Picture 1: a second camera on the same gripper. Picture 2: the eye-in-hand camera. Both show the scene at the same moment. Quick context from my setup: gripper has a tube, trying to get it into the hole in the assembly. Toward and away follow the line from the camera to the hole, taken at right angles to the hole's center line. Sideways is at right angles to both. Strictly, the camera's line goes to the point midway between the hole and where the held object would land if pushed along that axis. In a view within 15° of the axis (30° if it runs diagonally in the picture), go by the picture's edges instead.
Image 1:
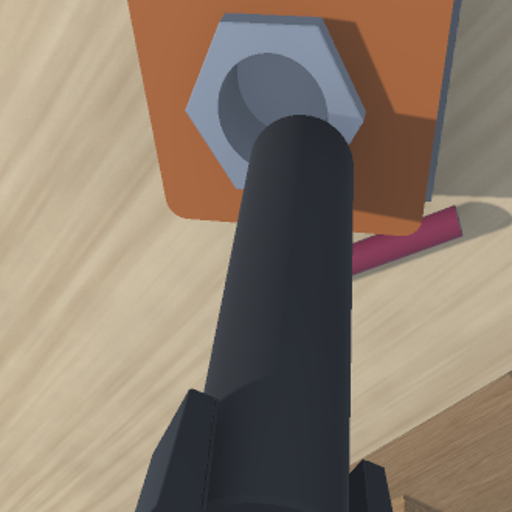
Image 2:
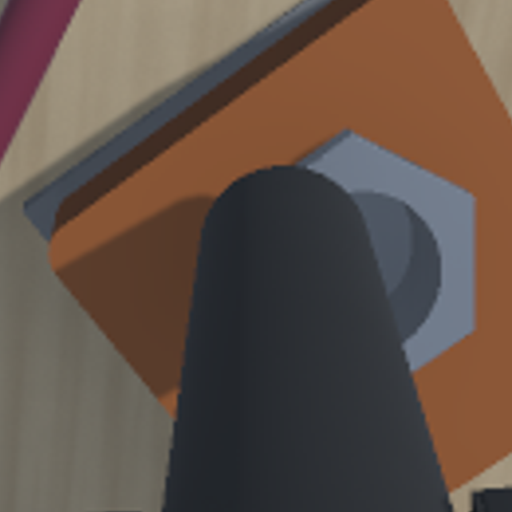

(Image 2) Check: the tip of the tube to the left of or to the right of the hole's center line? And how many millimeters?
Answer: 9.7 mm left
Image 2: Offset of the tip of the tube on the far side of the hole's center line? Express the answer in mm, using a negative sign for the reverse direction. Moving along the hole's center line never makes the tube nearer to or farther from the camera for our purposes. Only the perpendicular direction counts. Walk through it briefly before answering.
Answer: Image 2: tip at (285, 252), hole at (359, 278)
Image 1: tip at (301, 169), hole at (272, 116)
Let g be the gap along the axis, d the offset away from image 2's camera, and s the offset to the right in image 2
s ≈ -9.7 mm
In image 2 it looks -11.8 mm out along the axis: 0.32 g + 0.95 d + 0.06 s = -11.8
In image 1 it looks 8.7 mm out along the axis: 0.44 g - 0.83 d + 0.35 s = 8.7
Solving: g = 3.2 mm, d = -12.9 mm
So: -12.9
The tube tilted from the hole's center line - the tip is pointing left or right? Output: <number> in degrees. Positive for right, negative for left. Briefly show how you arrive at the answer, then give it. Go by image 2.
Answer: Tip at (285, 252)
50 mm back along its center line: (292, 350)
If it were straight, that would be at (326, 335)
The difference has a component of 36.6 px left
At about 6.62 px/mm, that's 36.6 / 6.62 = 5.5 mm
Its tail end leans asin(5.5 / 50) = 6° that way, so its tip points right
So: 6
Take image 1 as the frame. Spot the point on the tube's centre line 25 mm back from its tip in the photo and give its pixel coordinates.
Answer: (296, 215)
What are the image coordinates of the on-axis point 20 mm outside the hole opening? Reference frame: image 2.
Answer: (379, 307)
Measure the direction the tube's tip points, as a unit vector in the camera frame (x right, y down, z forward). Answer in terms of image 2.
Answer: [-0.06, -0.51, 0.86]
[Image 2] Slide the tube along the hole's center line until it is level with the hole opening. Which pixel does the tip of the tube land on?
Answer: (282, 248)
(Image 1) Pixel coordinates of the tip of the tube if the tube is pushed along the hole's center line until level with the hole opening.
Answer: (303, 164)
